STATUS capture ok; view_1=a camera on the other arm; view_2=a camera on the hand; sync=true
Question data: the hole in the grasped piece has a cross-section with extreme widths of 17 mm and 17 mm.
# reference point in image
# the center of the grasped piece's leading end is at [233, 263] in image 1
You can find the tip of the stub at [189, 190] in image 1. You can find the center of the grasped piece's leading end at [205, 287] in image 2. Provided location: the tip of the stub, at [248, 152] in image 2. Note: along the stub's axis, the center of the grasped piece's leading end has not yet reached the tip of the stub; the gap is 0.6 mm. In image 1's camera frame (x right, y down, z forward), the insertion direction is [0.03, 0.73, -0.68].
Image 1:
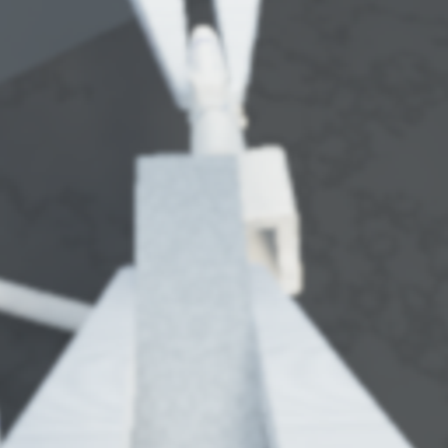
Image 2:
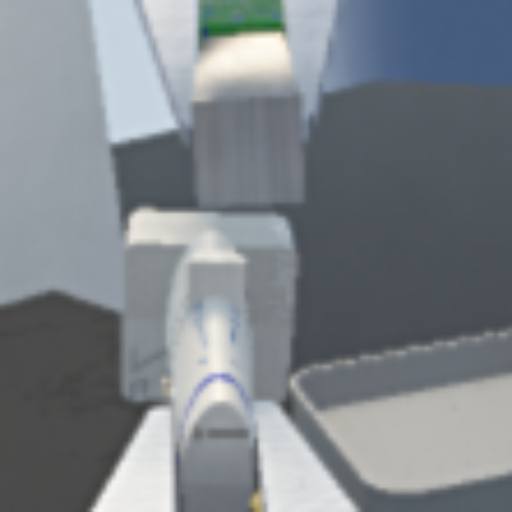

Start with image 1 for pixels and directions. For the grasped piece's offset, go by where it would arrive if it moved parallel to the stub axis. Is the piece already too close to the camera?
No

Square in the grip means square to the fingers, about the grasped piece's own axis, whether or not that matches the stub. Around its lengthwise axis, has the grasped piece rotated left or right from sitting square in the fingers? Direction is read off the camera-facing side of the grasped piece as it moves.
Left

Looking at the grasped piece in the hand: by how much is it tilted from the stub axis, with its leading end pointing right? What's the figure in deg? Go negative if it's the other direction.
2

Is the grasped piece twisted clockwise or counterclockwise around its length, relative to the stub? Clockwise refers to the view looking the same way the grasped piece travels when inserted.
Clockwise

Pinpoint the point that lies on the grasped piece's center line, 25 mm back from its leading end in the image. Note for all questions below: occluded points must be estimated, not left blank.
[220, 166]

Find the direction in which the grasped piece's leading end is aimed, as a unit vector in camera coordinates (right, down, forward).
[0.07, 0.73, -0.68]

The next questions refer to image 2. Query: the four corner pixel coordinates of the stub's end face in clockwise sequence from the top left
[191, 101], [301, 95], [304, 202], [197, 208]

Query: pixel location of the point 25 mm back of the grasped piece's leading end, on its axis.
[209, 351]

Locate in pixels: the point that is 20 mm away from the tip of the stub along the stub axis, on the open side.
[251, 187]

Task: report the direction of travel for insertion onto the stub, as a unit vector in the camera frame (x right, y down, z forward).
[0.03, -0.38, 0.93]

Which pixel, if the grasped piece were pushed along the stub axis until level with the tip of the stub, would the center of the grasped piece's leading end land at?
[205, 286]

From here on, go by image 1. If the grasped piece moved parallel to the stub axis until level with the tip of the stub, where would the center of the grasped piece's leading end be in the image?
[233, 266]

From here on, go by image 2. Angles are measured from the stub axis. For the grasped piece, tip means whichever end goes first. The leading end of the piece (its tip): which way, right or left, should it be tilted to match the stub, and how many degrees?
Right, 2°

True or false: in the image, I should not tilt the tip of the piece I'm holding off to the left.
True
